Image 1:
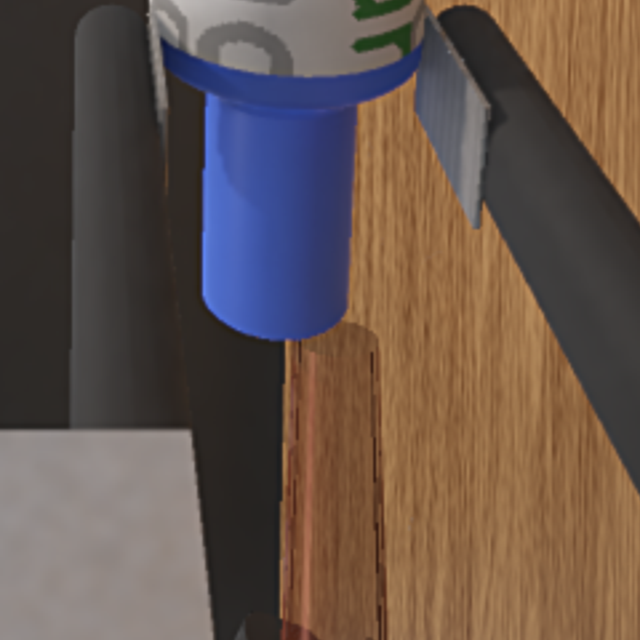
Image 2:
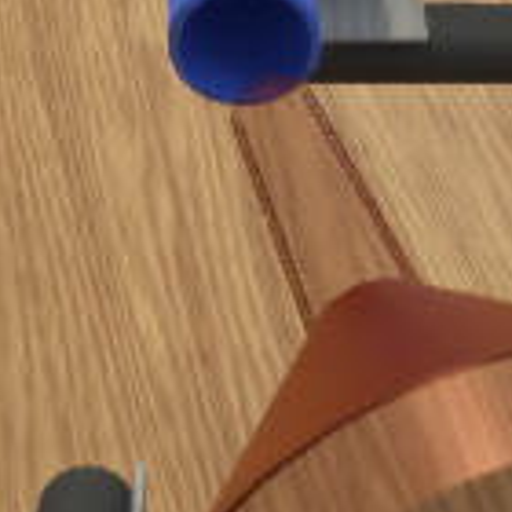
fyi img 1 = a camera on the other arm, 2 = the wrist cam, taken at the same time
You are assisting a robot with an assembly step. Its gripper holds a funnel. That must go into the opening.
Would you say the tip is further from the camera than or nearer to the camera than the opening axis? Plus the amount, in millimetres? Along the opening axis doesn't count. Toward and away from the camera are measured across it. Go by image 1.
nearer, 1.9 mm

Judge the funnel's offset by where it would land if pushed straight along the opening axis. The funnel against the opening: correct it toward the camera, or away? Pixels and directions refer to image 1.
away

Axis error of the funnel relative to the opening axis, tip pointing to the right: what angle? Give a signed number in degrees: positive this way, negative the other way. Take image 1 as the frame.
-2

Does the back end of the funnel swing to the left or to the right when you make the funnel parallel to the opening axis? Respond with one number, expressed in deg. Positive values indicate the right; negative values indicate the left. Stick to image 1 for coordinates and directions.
-2

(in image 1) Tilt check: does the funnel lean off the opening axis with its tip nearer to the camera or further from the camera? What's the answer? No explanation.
further

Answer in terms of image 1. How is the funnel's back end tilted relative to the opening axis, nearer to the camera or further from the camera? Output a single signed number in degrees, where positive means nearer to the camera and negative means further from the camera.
12
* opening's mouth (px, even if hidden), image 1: (274, 295)
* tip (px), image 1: (335, 337)
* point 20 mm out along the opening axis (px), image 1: (269, 430)
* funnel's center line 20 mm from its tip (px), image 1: (335, 495)
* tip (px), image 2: (273, 111)
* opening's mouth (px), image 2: (244, 44)
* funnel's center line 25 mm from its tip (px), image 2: (331, 237)
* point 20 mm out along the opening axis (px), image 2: (250, 141)
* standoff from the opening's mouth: 3.7 mm
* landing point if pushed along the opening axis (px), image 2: (272, 94)
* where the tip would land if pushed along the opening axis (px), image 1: (336, 311)

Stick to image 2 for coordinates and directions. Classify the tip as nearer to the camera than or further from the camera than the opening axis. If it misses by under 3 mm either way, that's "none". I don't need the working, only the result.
further

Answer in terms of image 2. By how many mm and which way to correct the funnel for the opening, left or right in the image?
2.9 mm left

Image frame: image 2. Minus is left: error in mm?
2.9 mm
